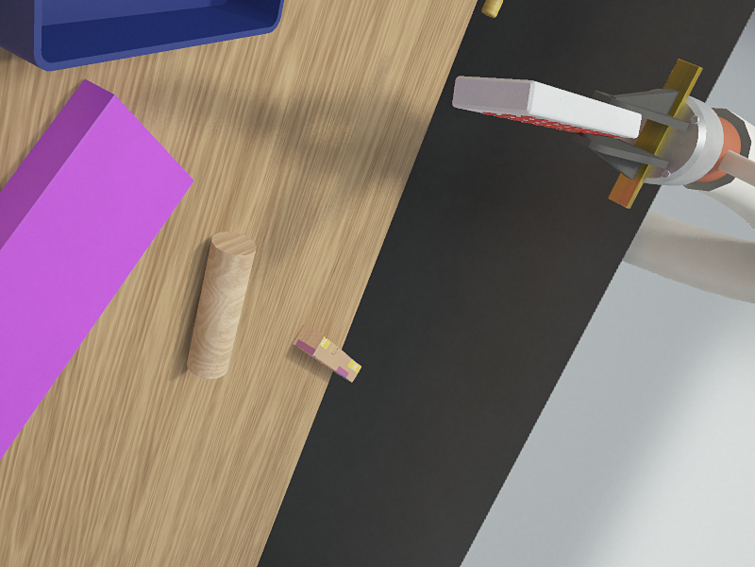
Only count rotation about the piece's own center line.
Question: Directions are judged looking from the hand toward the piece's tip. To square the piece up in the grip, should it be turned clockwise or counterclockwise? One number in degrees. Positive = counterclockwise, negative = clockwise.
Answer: 17
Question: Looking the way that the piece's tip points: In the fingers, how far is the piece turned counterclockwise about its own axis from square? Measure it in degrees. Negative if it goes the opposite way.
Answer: -17
